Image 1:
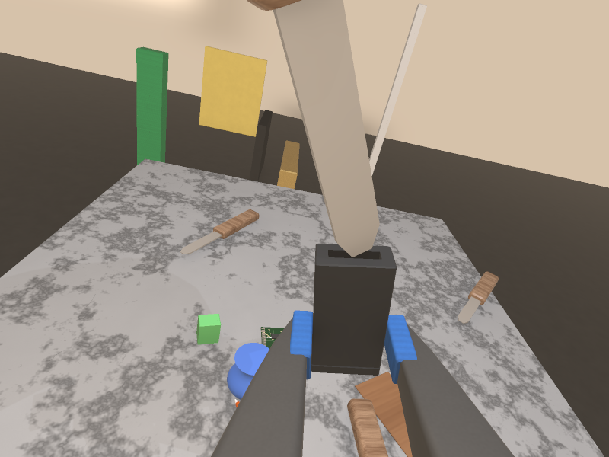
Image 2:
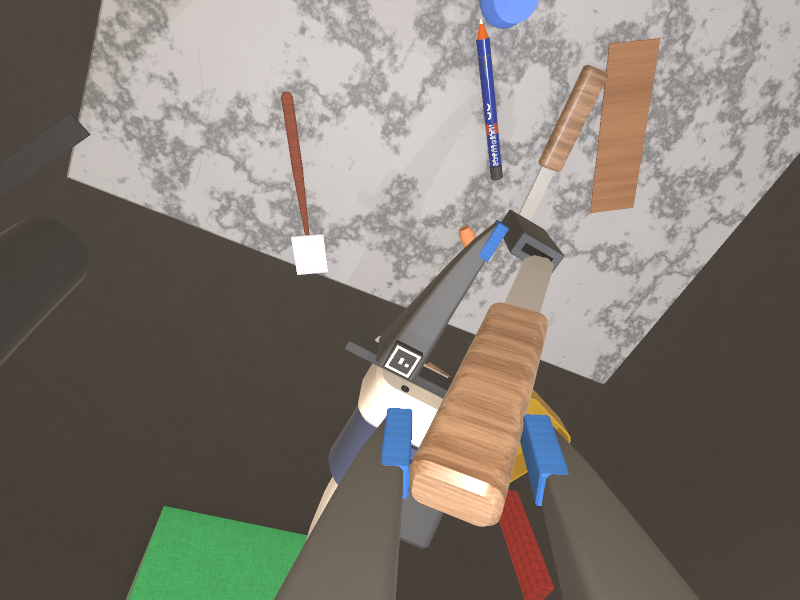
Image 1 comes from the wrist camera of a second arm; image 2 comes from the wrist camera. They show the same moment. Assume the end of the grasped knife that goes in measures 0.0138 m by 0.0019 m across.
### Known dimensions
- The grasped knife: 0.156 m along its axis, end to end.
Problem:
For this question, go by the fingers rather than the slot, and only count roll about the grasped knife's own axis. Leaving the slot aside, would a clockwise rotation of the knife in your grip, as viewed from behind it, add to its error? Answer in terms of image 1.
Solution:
Yes
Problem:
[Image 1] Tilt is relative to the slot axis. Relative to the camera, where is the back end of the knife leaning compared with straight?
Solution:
Toward the camera
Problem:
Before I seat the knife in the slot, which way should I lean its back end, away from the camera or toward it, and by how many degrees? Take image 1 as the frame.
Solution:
Away from the camera, by 13 degrees.
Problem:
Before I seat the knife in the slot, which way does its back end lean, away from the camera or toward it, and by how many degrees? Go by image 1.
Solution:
Toward the camera, by 13 degrees.
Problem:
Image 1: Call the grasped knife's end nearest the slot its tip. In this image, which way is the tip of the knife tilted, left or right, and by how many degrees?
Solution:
Right, 13 degrees
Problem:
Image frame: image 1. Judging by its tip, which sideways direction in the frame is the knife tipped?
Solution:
Right
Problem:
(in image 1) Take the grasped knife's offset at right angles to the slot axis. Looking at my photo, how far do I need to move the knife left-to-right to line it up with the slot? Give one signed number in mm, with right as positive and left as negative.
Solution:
-2.0 mm
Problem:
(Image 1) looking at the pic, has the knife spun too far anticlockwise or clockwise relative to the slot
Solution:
anticlockwise
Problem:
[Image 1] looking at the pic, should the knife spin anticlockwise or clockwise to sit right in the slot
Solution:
clockwise
